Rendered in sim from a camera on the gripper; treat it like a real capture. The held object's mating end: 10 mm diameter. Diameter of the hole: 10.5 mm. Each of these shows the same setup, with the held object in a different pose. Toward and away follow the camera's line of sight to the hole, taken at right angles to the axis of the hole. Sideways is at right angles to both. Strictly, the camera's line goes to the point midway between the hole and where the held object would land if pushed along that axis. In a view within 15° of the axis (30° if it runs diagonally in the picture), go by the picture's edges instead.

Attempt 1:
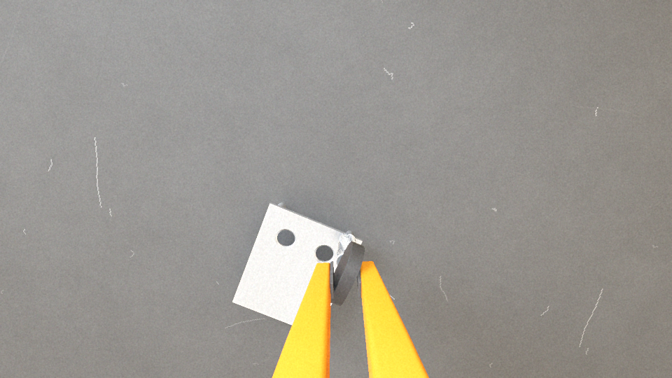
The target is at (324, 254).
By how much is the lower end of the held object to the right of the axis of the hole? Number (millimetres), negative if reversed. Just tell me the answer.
12.4
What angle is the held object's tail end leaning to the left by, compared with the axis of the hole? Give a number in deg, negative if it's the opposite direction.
2
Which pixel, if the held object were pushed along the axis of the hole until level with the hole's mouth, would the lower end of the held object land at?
(347, 240)

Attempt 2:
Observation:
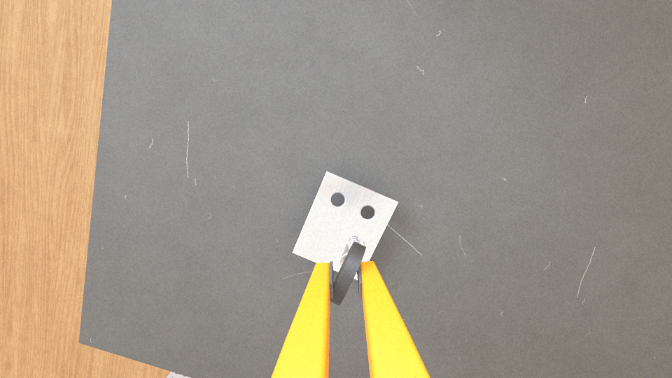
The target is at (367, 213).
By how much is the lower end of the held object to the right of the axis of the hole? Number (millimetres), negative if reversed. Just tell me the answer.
-8.5
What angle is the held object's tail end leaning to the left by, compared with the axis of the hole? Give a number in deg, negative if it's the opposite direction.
8
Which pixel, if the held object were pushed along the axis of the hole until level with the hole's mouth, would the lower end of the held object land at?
(356, 214)

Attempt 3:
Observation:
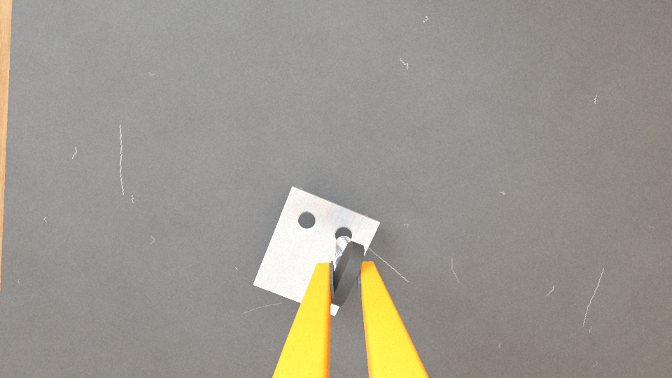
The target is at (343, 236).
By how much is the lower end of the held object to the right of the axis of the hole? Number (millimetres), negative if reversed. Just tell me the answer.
0.0
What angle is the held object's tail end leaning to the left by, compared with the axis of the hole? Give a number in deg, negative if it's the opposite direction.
0
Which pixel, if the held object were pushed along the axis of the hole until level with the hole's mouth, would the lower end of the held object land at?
(343, 236)

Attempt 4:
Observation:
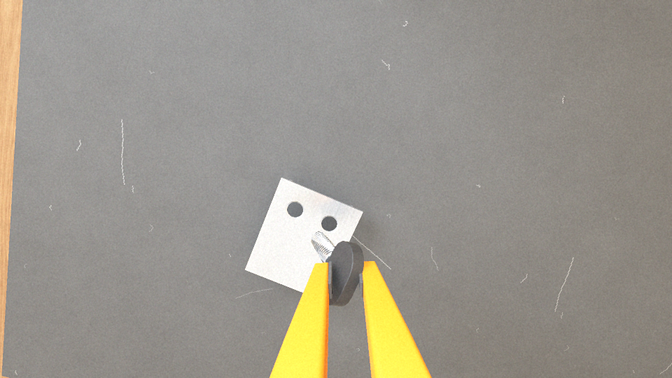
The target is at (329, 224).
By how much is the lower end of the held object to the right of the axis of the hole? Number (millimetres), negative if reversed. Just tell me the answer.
-5.1
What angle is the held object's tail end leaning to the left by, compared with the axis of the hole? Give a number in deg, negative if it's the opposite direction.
-22
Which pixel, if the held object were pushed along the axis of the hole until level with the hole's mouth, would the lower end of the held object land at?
(321, 221)

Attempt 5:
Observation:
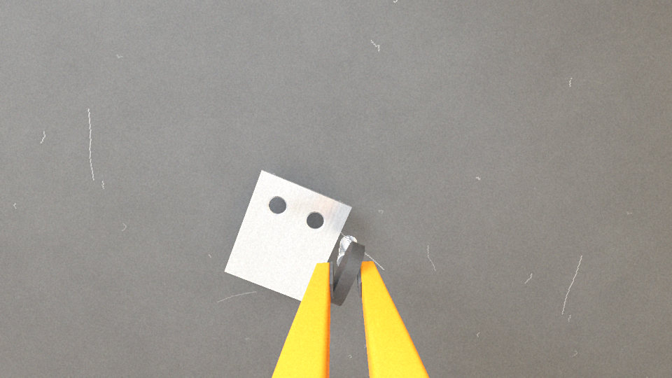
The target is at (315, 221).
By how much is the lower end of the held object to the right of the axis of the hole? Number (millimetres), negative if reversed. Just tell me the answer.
20.4
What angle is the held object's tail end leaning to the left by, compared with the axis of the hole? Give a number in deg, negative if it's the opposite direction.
4
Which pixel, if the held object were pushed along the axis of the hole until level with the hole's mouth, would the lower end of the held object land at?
(348, 236)

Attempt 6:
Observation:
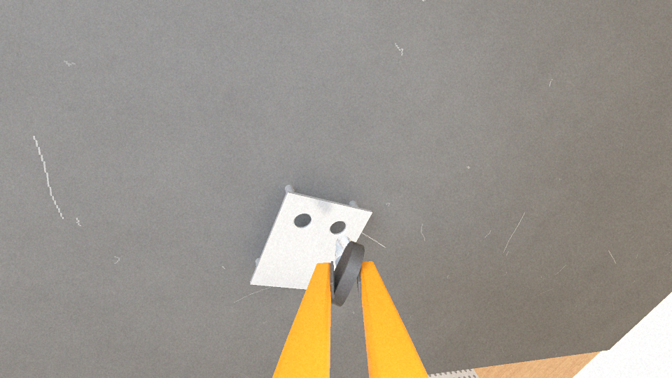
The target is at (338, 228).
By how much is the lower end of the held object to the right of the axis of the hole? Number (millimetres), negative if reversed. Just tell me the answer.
-1.0
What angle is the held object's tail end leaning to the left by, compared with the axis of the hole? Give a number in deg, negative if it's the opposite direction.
9
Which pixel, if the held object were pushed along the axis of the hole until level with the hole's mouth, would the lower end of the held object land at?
(335, 225)

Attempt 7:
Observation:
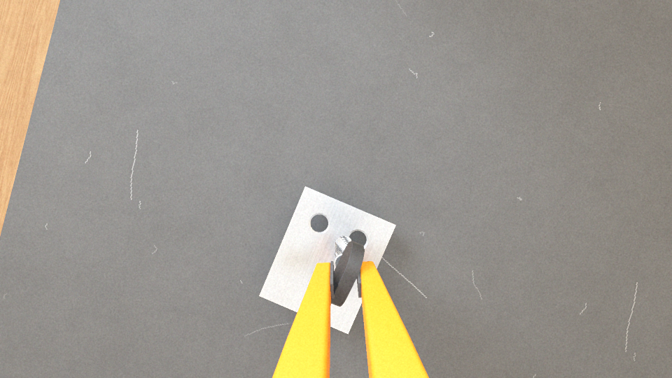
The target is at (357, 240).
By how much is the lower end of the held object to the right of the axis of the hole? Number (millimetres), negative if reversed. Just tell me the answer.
-8.0
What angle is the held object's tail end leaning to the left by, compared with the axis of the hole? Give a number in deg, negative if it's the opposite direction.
0
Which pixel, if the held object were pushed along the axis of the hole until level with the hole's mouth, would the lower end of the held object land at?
(343, 242)

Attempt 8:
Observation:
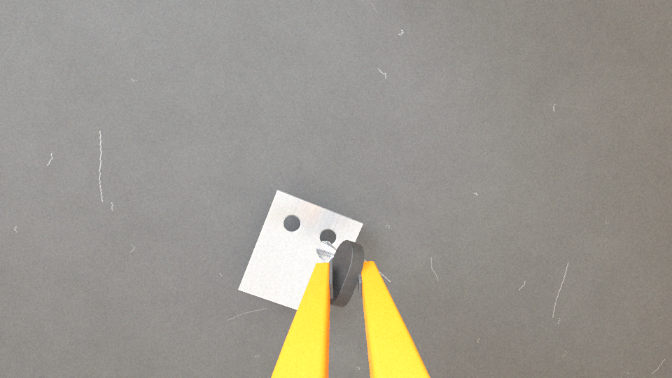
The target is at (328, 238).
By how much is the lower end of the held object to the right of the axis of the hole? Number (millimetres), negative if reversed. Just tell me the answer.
-2.8
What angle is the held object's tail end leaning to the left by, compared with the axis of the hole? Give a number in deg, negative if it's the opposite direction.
-13
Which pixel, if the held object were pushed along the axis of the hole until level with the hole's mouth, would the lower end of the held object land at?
(323, 238)
